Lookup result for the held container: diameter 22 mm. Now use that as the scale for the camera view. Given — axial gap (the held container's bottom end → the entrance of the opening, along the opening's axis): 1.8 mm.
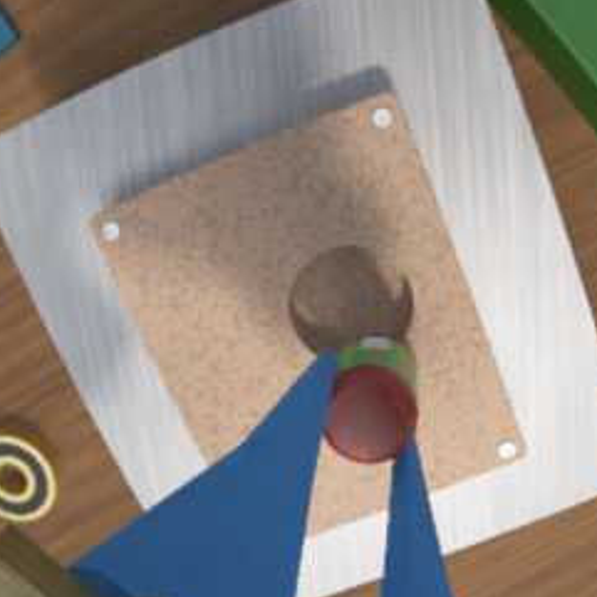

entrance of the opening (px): (351, 307)
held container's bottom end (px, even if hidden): (376, 372)
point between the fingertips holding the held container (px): (366, 395)
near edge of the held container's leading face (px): (373, 339)
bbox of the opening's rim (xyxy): [288, 245, 413, 366]
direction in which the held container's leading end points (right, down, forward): [-0.01, -0.26, 0.97]
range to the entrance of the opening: 20.1 cm
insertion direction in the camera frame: [-0.11, -0.30, 0.95]
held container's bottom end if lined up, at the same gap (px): (351, 309)
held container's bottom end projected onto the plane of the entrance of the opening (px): (376, 369)
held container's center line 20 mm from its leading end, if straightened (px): (380, 402)

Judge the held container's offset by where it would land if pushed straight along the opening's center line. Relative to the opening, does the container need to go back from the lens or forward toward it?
Forward toward the lens, 17.5 mm.

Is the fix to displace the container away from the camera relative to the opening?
No

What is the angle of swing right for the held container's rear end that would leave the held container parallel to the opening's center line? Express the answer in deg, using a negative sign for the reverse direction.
6

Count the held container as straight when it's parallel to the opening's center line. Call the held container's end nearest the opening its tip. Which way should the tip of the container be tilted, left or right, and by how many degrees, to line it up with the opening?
Left, 6 degrees

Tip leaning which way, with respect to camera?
Away from the camera.

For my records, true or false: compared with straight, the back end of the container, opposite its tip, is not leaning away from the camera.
True

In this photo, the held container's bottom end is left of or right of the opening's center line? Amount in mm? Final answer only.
right, 5.0 mm

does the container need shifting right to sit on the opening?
no
